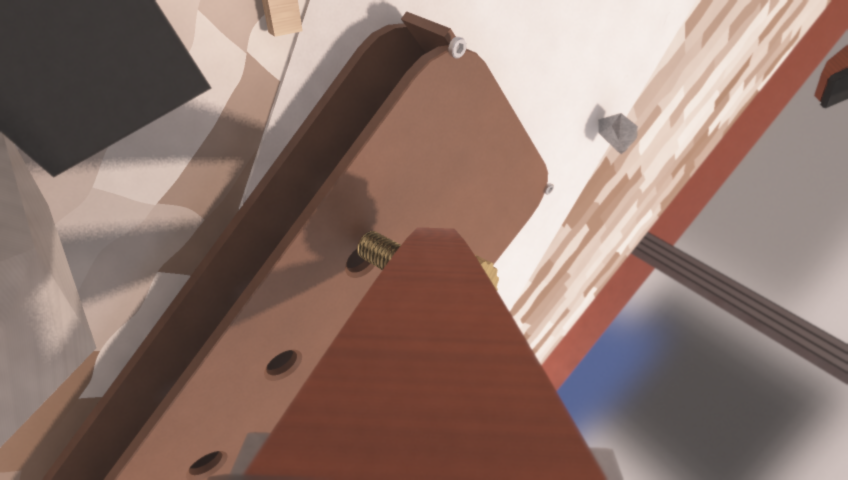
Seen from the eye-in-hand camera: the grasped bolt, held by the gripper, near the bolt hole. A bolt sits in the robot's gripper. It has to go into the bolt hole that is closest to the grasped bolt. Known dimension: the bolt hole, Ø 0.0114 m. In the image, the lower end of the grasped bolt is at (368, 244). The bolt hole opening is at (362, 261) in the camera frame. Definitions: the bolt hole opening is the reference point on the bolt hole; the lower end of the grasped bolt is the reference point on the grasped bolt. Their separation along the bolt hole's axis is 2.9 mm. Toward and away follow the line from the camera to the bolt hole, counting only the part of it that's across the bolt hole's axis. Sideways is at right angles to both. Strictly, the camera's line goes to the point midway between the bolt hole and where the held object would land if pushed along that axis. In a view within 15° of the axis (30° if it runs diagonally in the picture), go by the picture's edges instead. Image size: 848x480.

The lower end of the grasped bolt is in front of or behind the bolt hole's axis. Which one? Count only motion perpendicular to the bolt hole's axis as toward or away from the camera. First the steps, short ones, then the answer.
Tip at (368, 244), bolt hole at (362, 261)
Gap along the axis ≈ 2.9 mm
Pushed straight in, it lands at (363, 239)
Its miss has a component of 14.5 px toward the viewer
Scale that way ≈ 1.93 px/mm
Offset = 14.5 / 1.93 = 7.5 mm
=> In front
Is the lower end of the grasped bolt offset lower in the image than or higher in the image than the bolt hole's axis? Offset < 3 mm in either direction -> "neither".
Higher
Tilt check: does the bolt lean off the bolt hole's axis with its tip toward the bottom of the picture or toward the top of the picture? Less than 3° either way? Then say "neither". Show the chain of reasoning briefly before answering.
Tip at (368, 244)
10 mm back along its center line: (388, 256)
If it were straight, that would be at (386, 261)
The difference has a component of 5.7 px toward the top of the picture
At about 3.21 px/mm, that's 5.7 / 3.21 = 1.8 mm
Its back end leans asin(1.8 / 10) = 10° that way, so its tip points toward the bottom of the picture
=> Down
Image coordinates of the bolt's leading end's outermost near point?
(360, 237)
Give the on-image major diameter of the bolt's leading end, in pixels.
29 px
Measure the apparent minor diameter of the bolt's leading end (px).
20 px
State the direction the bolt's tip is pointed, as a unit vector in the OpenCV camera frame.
[-0.72, -0.36, 0.60]
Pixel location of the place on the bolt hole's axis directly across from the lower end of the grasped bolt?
(367, 265)
